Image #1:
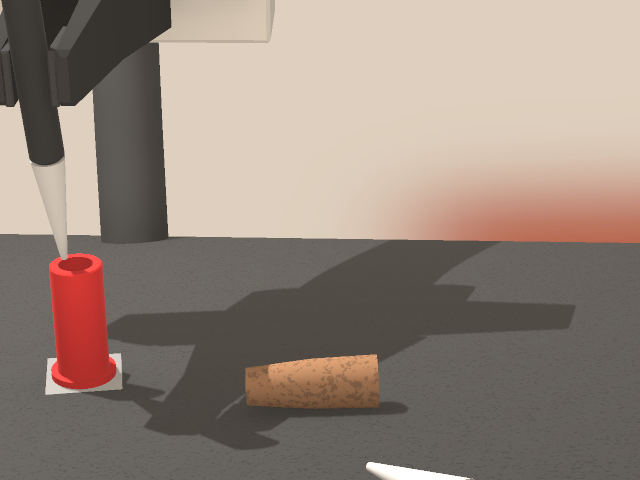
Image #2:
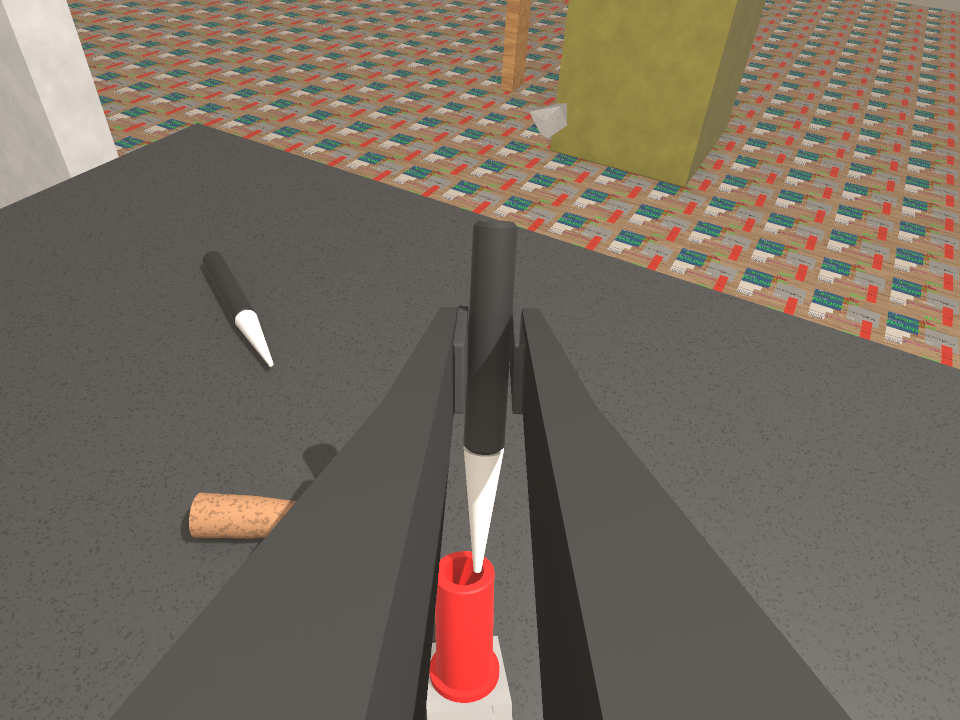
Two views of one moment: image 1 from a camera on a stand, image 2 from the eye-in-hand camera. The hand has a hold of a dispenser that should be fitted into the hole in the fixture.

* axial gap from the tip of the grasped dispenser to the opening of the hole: 1.3 mm
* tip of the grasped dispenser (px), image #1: (64, 258)
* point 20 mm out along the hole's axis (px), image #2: (463, 508)
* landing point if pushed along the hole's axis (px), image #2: (477, 574)
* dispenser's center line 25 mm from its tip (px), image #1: (52, 186)
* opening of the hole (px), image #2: (464, 570)

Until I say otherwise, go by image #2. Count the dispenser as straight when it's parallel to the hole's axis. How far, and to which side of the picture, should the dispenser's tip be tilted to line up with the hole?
2° to the right

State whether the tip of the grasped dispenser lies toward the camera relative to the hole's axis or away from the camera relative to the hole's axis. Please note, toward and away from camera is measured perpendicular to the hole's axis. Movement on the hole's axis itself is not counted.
toward

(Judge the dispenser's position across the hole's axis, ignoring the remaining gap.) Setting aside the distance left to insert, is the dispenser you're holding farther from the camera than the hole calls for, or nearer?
Nearer

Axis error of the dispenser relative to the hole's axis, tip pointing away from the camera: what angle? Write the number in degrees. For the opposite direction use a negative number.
-9

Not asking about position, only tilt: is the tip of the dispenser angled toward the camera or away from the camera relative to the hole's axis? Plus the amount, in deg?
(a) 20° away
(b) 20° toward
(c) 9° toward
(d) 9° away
c
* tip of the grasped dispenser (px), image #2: (477, 570)
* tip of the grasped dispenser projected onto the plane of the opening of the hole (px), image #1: (64, 262)

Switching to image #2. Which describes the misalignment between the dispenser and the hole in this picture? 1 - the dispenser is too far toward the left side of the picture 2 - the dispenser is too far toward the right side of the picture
2

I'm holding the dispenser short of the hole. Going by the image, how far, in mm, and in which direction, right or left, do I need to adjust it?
3.5 mm, left

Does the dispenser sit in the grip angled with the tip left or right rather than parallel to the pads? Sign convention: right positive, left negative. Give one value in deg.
-2
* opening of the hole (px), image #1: (75, 263)
